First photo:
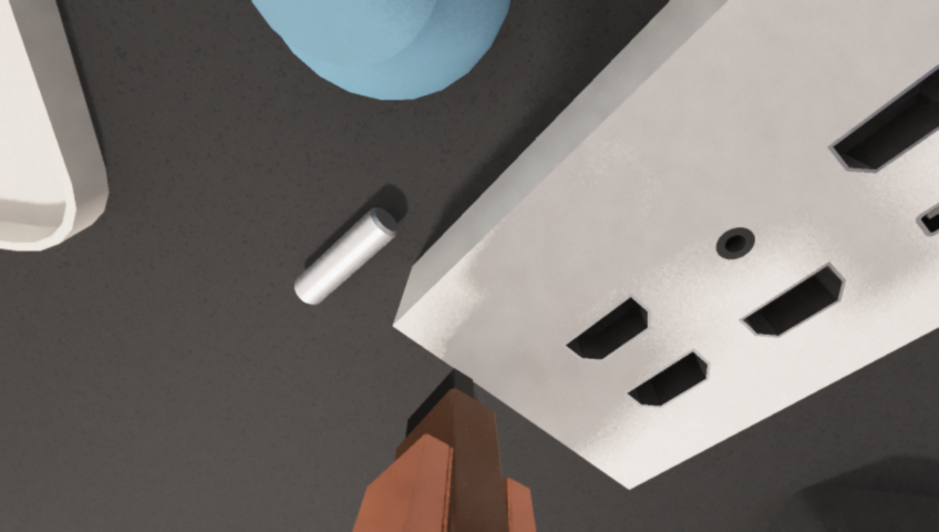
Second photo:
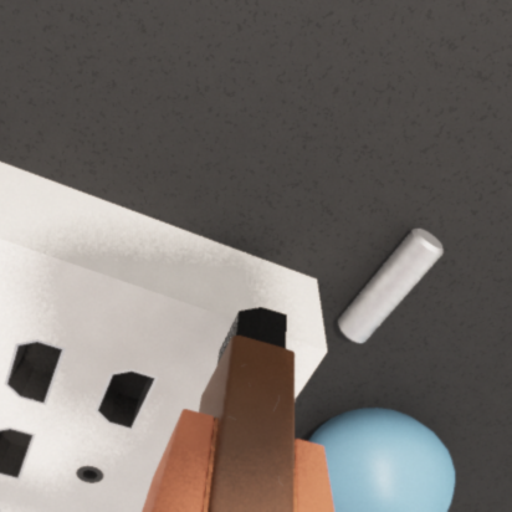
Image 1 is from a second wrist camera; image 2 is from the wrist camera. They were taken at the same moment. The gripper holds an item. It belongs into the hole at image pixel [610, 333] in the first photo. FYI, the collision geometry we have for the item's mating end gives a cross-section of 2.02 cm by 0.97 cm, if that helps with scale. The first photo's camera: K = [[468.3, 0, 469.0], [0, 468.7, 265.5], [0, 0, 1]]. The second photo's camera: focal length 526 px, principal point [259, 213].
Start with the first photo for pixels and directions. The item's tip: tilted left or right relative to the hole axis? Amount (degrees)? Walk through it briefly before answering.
Tip at [445, 402]
10 mm back along its center line: [445, 430]
If it were straight, that would be at [441, 434]
The difference has a component of 4.5 px right
At about 4.15 px/mm, that's 4.5 / 4.15 = 1.1 mm
Its back end leans asin(1.1 / 10) = 6° that way, so its tip points left
Answer: Left, 6 deg
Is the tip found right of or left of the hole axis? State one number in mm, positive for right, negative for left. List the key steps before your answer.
Tip at [445, 402], hole at [610, 333]
Gap along the axis ≈ 8.5 mm
Pushed straight in, it lands at [449, 378]
Its miss has a component of 163.2 px left
Scale that way ≈ 3.87 px/mm
Offset = 163.2 / 3.87 = 42.2 mm
Answer: -42.2
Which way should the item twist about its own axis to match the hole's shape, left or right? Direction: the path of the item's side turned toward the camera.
Right
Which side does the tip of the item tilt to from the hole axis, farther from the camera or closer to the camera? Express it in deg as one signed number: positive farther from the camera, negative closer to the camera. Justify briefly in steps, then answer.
Tip at [445, 402]
10 mm back along its center line: [445, 430]
If it were straight, that would be at [441, 434]
The difference has a component of 3.3 px closer to the camera
At about 2.9 px/mm, that's 3.3 / 2.9 = 1.1 mm
Its back end leans asin(1.1 / 10) = 6° that way, so its tip points farther from the camera
Answer: 6
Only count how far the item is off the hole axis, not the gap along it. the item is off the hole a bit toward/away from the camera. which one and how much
away, 13.8 mm
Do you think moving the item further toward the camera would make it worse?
No
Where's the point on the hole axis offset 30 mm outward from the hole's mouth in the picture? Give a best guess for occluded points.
[640, 432]
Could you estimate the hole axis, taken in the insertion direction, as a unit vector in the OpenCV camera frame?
[0.07, -0.51, 0.86]
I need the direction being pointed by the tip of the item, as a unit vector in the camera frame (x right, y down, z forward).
[-0.03, -0.40, 0.91]
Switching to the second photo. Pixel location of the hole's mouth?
[124, 398]
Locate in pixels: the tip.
[249, 336]
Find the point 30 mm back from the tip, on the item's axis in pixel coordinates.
[236, 472]
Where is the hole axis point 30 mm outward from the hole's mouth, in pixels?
[90, 511]
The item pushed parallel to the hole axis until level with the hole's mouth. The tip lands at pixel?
[250, 311]
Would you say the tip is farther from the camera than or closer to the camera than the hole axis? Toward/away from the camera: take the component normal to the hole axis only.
Closer
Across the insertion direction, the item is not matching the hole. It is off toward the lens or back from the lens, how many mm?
Toward the lens, 35.5 mm.
